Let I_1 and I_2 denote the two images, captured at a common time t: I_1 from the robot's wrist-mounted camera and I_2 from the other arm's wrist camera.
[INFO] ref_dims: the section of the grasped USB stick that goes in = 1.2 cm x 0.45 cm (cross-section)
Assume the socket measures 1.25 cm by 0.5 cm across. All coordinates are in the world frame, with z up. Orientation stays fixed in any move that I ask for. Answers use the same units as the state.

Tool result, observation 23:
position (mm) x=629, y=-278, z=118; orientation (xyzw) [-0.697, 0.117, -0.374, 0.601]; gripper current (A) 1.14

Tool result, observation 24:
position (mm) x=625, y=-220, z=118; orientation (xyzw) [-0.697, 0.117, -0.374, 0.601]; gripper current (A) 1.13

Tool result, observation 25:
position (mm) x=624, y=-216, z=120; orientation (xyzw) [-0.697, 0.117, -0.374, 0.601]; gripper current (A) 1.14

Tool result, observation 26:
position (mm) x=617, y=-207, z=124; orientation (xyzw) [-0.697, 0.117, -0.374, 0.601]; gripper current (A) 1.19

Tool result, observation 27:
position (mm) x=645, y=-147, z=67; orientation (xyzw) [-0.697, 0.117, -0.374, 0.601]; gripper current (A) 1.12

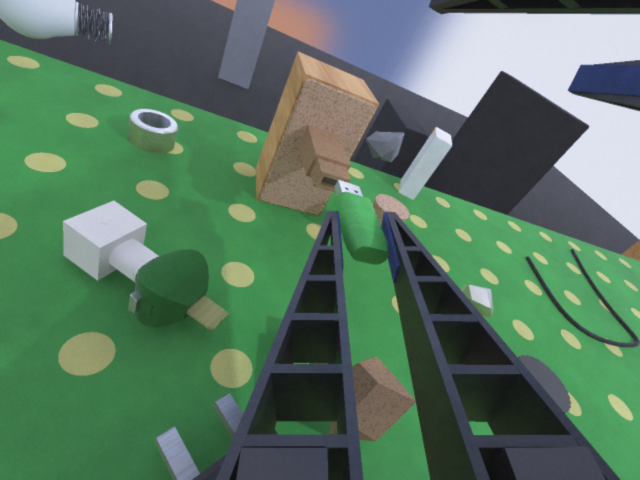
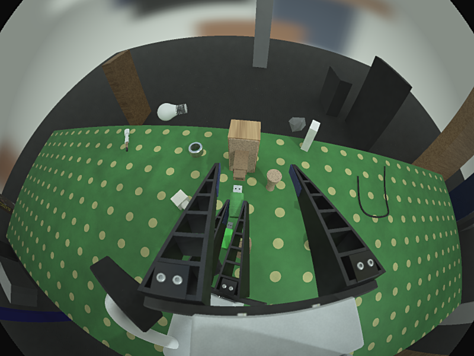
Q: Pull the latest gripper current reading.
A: 1.12 A

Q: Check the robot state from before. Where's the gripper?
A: x=645, y=-147, z=67

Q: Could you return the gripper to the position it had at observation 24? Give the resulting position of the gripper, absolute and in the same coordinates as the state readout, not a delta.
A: x=625, y=-220, z=118
